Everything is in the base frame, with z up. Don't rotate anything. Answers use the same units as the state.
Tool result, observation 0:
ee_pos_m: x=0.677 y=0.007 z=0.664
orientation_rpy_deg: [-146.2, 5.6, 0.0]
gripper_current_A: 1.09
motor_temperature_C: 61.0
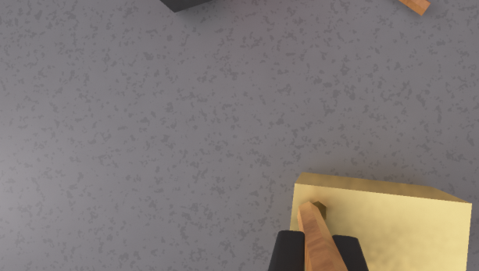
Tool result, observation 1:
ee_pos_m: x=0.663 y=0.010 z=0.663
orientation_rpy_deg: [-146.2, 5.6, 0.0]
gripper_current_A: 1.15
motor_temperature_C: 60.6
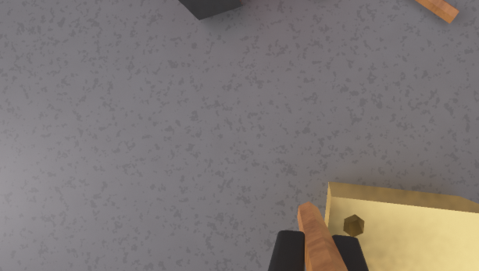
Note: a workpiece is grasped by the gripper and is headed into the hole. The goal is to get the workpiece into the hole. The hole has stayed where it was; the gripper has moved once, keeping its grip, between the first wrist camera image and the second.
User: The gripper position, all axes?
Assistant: x=0.663 y=0.010 z=0.663
